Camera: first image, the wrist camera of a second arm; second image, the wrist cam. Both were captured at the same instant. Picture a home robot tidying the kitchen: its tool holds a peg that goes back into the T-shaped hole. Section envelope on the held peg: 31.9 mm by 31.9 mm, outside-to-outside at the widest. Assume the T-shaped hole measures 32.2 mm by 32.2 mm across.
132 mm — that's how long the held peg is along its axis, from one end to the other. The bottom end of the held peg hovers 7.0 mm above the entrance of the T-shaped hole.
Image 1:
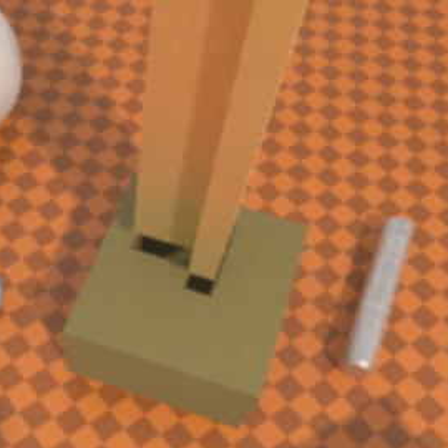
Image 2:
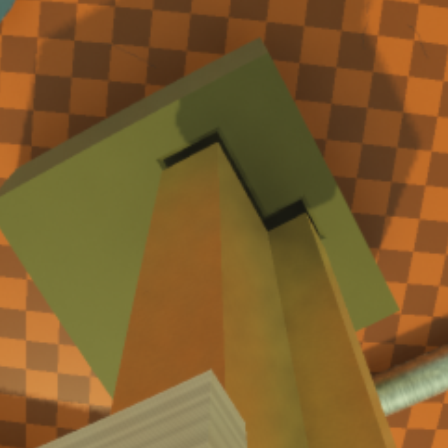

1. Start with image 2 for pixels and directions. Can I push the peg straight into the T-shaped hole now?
Yes. It's lined up and straight, so slide it straight in.
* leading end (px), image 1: (182, 232)
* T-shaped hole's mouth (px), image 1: (179, 244)
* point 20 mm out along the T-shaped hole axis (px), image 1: (187, 207)
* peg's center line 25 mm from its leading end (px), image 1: (193, 180)
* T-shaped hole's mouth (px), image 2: (224, 208)
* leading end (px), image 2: (225, 218)
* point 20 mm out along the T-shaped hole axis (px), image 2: (225, 239)
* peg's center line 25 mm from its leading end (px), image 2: (227, 260)
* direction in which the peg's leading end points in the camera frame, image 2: [-0.03, -0.29, 0.96]
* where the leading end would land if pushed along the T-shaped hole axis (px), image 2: (225, 208)
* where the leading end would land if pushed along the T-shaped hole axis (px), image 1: (180, 244)
